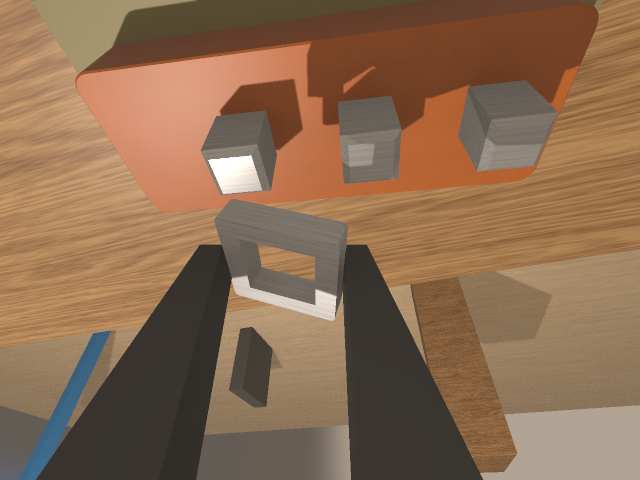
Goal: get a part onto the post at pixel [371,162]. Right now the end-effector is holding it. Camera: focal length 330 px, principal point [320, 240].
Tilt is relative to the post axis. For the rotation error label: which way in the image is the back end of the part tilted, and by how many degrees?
Left, 17°
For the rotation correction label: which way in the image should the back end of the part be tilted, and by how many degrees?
Right, 17°
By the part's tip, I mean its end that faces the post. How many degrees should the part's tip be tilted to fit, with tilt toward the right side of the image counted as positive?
-17°
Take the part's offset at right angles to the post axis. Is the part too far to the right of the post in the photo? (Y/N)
N
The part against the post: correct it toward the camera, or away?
toward the camera
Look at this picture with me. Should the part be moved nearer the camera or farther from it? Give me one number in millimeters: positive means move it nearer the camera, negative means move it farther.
+6.0 mm
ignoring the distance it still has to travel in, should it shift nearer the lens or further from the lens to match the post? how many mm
nearer the lens, 6.0 mm
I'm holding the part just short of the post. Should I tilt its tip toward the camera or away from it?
Toward the camera.
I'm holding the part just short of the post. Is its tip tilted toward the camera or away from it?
Away from the camera.
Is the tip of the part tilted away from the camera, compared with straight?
Yes
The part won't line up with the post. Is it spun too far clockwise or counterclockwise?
It's spun 7° too far clockwise.
